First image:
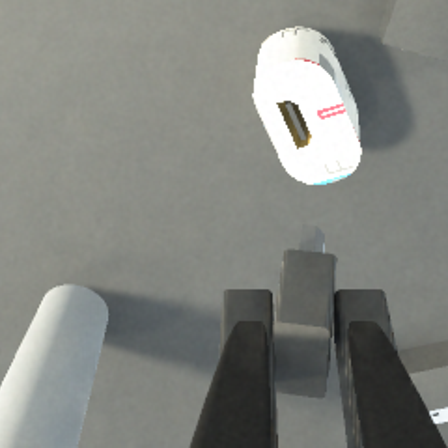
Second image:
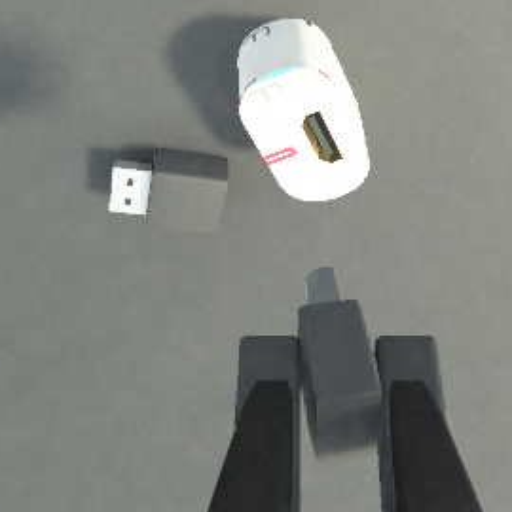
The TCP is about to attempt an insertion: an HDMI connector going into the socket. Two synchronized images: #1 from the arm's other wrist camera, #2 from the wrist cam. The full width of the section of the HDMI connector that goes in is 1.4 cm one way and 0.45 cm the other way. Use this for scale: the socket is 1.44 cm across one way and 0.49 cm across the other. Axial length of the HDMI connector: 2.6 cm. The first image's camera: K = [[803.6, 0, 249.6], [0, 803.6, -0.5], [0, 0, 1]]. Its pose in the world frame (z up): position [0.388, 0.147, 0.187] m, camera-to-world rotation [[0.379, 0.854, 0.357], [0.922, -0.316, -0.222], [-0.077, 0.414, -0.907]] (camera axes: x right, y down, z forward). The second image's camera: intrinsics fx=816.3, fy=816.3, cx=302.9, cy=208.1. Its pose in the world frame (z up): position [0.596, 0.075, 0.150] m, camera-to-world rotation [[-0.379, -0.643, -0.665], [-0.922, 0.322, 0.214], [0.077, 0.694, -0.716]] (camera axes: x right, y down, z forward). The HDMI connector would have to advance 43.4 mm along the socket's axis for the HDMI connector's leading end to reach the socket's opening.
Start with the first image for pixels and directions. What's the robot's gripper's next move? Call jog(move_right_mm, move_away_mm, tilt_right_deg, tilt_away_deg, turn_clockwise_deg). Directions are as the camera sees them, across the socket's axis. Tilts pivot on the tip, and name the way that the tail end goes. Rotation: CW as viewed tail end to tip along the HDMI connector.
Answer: jog(-4.5, -1.7, 4, -2, -22)
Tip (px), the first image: (313, 251)
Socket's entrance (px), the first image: (296, 123)
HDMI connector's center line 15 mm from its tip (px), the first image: (306, 309)
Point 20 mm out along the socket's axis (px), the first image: (293, 172)
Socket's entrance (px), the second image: (320, 139)
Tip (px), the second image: (317, 295)
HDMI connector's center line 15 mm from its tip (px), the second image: (334, 366)
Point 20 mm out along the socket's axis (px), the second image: (330, 205)
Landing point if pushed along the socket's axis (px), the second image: (299, 134)
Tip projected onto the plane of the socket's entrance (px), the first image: (314, 130)
